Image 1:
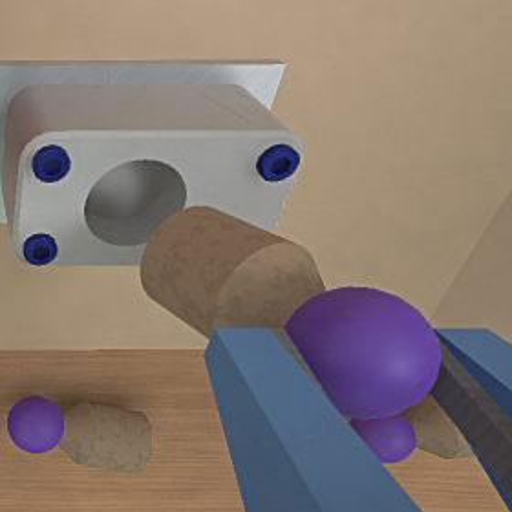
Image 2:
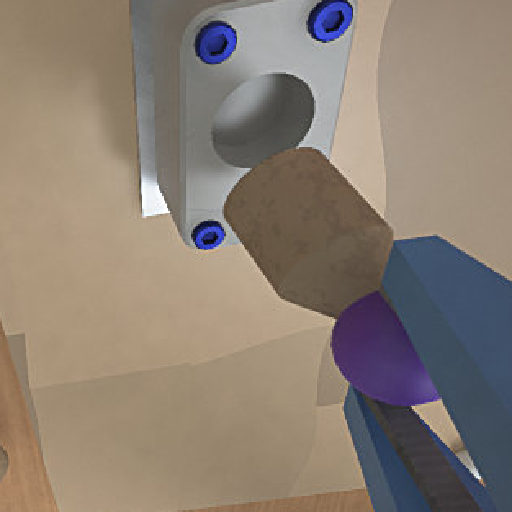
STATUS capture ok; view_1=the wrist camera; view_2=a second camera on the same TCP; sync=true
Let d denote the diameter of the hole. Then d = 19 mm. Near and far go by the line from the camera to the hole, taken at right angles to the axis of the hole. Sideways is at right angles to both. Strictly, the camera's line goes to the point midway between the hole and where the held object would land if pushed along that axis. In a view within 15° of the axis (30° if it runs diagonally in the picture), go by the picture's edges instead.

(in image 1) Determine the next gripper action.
Swing the gripped game piece's tail end 22° left, pivoting on its leading end. Shift the gripped game piece 0.003 m left and 0.006 m to the near side. Then push it straight in.
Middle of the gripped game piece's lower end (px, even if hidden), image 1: [184, 256]
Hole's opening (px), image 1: [134, 205]
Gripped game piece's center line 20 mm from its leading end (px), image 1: [274, 306]
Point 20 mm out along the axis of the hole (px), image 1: [167, 268]
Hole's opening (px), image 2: [262, 123]
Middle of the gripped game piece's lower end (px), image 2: [271, 187]
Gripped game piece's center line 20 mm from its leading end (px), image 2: [340, 274]
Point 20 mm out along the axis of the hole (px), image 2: [309, 174]
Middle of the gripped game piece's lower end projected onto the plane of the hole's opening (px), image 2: [245, 154]
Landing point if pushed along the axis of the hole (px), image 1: [163, 216]
